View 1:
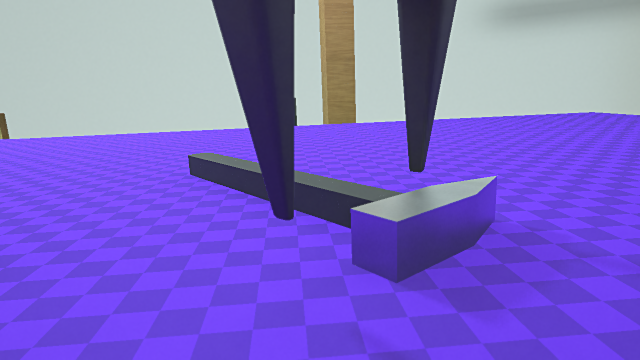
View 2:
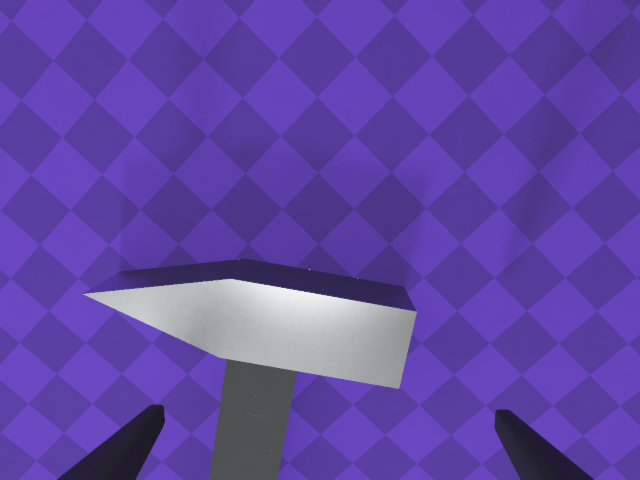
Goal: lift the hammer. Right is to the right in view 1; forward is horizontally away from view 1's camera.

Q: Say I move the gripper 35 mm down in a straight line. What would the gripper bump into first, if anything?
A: The table
